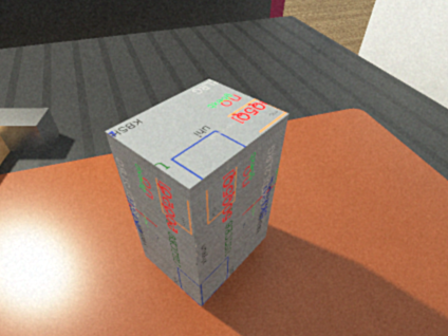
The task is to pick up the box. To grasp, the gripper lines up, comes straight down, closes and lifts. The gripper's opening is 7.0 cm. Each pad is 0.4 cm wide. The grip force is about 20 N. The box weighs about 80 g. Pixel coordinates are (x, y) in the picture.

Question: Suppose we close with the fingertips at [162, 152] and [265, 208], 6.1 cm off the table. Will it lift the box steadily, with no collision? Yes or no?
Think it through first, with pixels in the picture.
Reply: Way in: clear.
The fingers overlap it by 3.8 cm from their tips.
Width at the pads: 5.1 cm
Once gripped, the pads press on it about 5° from head-on.
Weight: about 80 g
Center of mass: [205, 196], 0.5 cm horizontally from the middle of where it's gripped
The pads can hold that.
Answer: Yes
